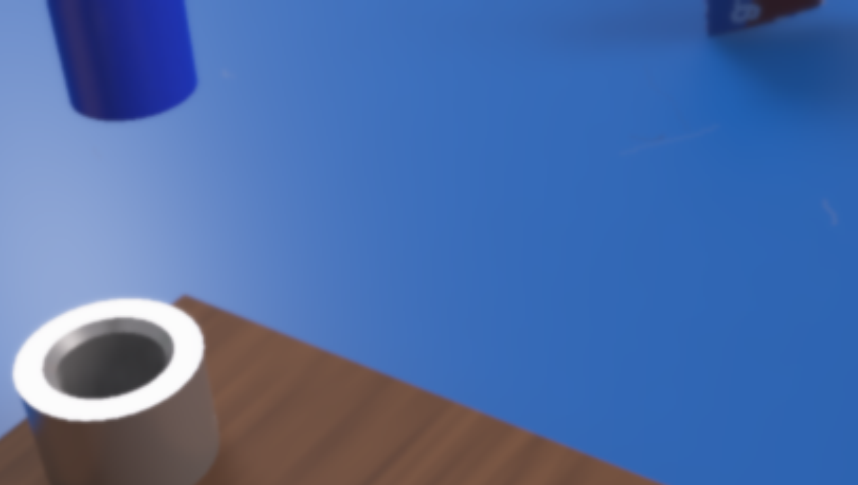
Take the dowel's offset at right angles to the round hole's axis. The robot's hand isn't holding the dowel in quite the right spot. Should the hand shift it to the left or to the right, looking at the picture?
It should shift it to the left.
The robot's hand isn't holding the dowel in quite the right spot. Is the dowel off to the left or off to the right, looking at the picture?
It's off to the right.
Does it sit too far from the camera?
No.
